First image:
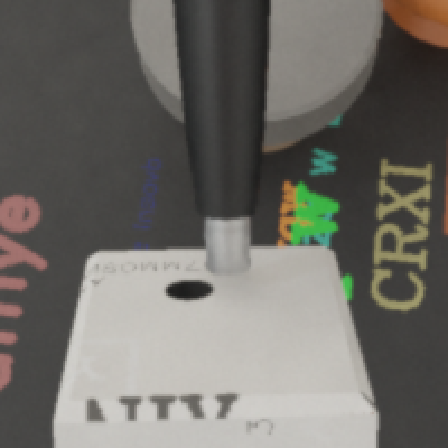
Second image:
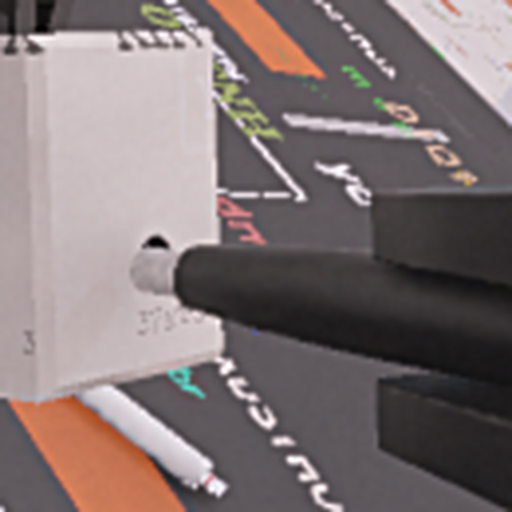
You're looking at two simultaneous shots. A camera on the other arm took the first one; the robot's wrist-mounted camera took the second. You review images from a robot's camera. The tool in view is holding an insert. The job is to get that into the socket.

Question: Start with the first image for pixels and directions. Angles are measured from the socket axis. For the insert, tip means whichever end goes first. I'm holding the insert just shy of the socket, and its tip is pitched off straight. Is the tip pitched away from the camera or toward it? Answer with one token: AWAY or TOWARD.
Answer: TOWARD

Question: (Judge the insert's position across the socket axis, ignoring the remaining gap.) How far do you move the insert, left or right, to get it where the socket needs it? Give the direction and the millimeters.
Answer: 3 mm left

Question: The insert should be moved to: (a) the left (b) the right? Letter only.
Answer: a
